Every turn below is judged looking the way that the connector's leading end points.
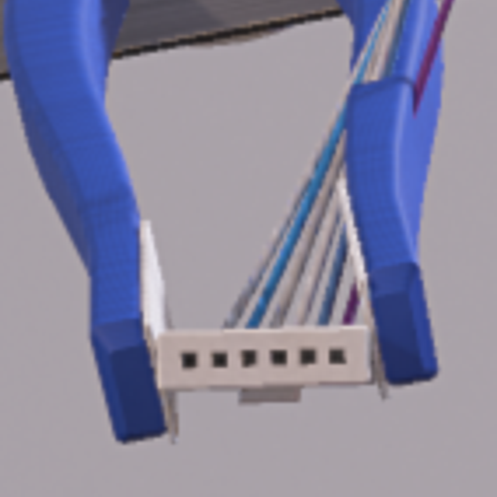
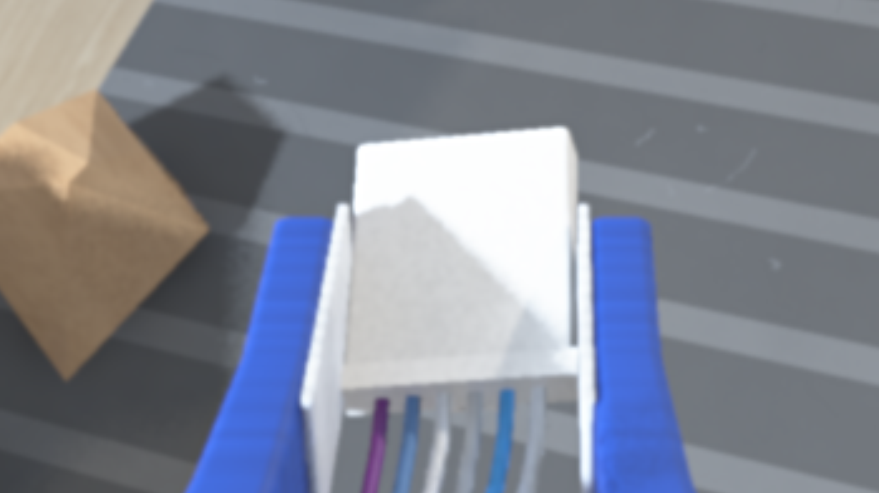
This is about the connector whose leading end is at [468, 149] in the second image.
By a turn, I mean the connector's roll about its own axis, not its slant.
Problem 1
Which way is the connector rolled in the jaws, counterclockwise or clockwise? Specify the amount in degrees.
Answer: 10° counterclockwise
